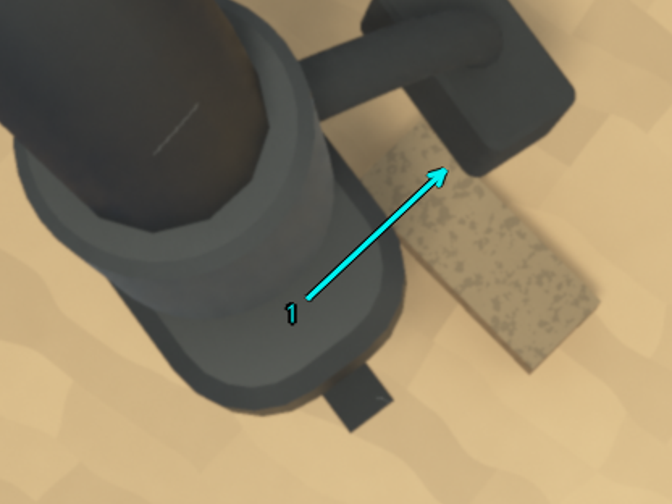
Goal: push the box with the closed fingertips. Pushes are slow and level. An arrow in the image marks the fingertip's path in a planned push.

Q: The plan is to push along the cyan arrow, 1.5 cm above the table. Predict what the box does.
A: It slides, and turns clockwise by about 30° (seen from above).
